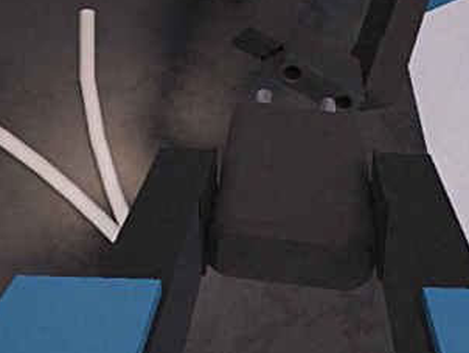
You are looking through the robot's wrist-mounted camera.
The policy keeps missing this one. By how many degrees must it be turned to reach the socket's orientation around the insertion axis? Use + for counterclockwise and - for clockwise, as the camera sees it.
-25°

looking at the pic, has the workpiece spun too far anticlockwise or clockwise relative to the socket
anticlockwise

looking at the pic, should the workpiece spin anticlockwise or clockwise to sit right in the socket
clockwise

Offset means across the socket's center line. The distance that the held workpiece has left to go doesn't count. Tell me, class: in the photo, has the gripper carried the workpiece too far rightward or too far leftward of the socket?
It has carried it too far leftward.

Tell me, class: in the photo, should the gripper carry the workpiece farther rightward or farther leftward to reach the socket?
It should carry it farther rightward.

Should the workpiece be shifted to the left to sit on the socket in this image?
No

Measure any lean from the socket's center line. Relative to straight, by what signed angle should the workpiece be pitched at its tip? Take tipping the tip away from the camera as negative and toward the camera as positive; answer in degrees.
+3°

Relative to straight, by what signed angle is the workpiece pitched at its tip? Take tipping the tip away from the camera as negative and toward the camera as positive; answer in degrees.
-3°

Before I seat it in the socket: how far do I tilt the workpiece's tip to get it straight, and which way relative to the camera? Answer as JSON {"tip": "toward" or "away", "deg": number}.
{"tip": "toward", "deg": 3}

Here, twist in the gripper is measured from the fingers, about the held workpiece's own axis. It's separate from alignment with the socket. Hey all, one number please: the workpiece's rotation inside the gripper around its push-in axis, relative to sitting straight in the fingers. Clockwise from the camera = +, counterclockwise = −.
7°
